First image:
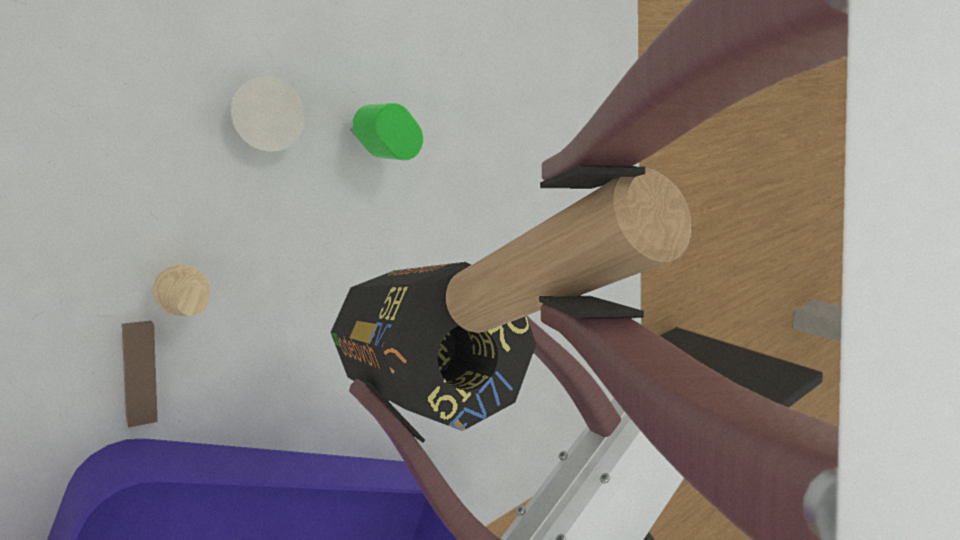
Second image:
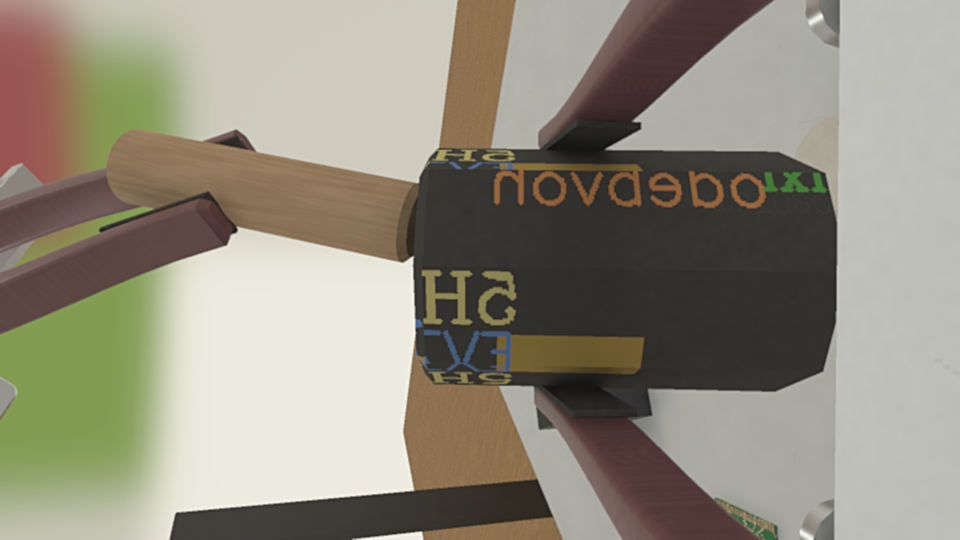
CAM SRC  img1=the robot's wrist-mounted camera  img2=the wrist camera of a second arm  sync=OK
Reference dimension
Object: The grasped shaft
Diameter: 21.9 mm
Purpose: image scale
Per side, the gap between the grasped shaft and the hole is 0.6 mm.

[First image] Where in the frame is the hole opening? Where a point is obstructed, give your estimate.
[468, 356]

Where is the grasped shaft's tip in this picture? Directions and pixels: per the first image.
[472, 301]

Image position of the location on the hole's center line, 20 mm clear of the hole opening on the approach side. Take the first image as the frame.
[494, 363]

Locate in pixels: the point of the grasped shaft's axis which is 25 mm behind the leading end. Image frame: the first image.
[509, 283]

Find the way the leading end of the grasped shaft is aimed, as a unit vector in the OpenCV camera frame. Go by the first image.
[-0.45, 0.28, 0.85]

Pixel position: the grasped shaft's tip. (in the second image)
[417, 224]

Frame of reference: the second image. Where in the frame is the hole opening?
[425, 274]

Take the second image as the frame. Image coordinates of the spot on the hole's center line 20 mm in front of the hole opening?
[344, 272]

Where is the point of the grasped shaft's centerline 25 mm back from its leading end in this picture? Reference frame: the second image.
[331, 207]

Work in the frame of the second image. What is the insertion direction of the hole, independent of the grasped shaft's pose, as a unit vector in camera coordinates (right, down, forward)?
[1.00, 0.02, -0.03]

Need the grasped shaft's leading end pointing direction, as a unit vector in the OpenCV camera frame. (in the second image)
[0.96, 0.21, -0.17]

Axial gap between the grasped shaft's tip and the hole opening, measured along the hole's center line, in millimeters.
4.0 mm

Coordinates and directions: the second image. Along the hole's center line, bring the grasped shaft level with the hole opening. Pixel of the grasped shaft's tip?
[432, 224]

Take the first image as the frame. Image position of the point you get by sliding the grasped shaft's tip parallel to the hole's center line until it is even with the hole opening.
[467, 301]

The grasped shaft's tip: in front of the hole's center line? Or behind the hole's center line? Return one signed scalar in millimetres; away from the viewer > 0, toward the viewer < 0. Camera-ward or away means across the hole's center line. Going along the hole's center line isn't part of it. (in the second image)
14.4

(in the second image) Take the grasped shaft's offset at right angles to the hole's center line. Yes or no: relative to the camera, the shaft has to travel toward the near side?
Yes

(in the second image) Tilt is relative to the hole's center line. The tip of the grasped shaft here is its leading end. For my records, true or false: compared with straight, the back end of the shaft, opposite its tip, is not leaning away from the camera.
False

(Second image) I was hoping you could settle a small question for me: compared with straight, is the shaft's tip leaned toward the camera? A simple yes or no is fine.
Yes

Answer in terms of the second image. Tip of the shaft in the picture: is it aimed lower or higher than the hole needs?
lower

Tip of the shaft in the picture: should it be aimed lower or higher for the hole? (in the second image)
higher

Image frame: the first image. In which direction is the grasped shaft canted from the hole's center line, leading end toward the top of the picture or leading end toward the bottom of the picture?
down

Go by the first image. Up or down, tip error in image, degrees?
Down 14°
